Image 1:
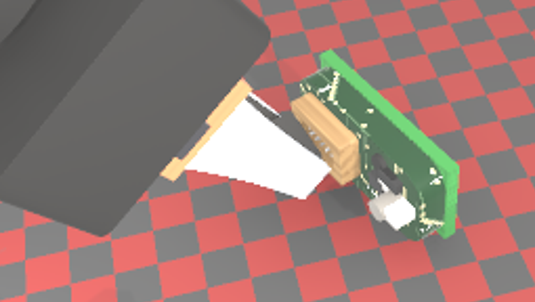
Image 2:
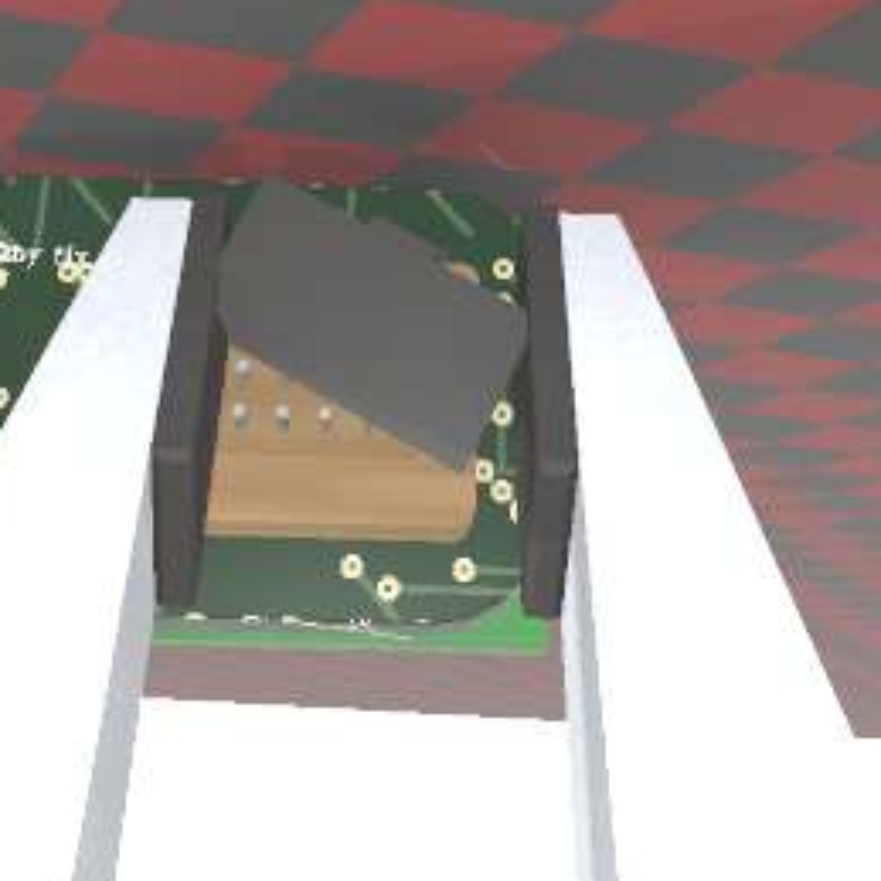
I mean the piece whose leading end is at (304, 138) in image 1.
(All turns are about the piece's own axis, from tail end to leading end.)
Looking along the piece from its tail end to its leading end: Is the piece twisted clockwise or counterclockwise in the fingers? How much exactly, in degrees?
clockwise, 26.1°
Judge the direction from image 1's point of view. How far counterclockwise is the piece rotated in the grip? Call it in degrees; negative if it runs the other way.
-26.1
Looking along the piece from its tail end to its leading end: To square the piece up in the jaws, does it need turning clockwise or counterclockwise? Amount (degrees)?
counterclockwise, 26.1°
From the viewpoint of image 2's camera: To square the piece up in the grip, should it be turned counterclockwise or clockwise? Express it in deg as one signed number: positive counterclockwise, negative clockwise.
26.1
